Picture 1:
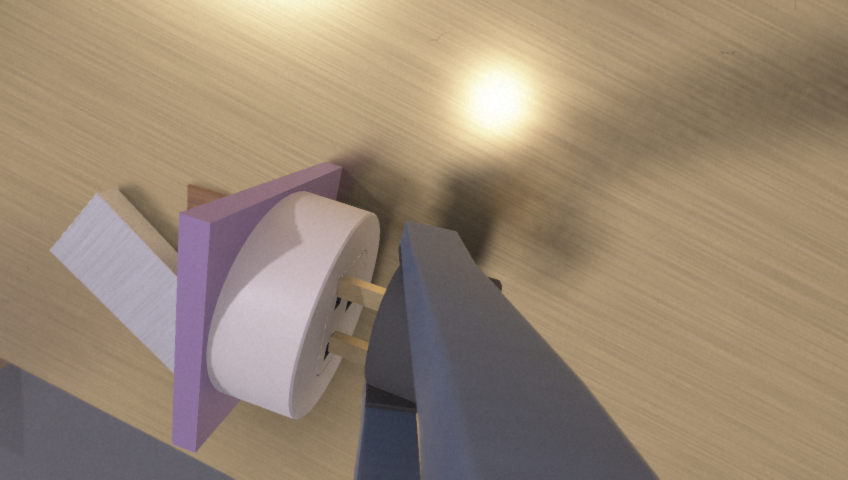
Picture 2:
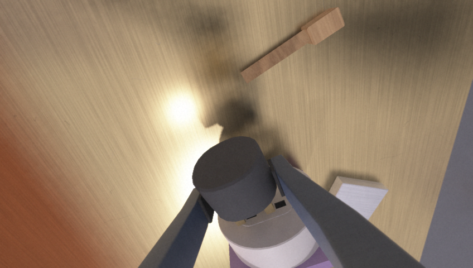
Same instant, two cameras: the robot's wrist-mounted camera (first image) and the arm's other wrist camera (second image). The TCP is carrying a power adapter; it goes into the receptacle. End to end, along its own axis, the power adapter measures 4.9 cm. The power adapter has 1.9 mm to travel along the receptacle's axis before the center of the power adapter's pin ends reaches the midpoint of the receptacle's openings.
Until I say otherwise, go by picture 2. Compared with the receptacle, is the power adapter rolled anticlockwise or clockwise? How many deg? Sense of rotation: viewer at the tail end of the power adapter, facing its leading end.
0 degrees

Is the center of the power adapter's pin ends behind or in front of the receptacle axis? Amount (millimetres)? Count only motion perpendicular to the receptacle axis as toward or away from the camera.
In front, 3 mm

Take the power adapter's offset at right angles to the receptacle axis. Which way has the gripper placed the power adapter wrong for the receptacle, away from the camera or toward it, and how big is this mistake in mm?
Toward the camera, 3 mm.

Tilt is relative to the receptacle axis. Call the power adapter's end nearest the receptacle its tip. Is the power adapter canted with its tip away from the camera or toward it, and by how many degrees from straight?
Tip away from the camera, 5°

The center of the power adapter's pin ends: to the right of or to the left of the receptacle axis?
Left

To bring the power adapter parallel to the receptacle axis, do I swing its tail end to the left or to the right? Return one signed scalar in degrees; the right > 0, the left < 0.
4

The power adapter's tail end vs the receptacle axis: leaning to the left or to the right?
Left
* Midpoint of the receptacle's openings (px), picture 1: (343, 310)
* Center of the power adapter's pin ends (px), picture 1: (348, 300)
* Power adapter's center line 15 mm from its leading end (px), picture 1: (387, 314)
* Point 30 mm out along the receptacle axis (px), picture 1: (420, 337)
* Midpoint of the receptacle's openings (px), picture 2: (263, 200)
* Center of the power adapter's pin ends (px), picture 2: (253, 205)
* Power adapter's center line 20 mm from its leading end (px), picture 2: (242, 189)
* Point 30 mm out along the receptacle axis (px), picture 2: (248, 170)
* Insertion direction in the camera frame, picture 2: [0.38, 0.81, 0.44]
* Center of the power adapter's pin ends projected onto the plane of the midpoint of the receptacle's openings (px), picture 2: (254, 207)
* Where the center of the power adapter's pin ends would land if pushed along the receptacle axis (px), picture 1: (343, 299)

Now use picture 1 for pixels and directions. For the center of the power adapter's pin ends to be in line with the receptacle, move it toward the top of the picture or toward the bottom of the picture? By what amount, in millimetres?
Down, 4 mm

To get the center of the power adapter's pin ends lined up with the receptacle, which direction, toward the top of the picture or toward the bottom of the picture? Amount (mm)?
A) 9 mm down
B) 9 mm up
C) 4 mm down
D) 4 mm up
C

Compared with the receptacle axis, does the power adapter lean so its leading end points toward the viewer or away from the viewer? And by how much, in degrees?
Away, 6 degrees
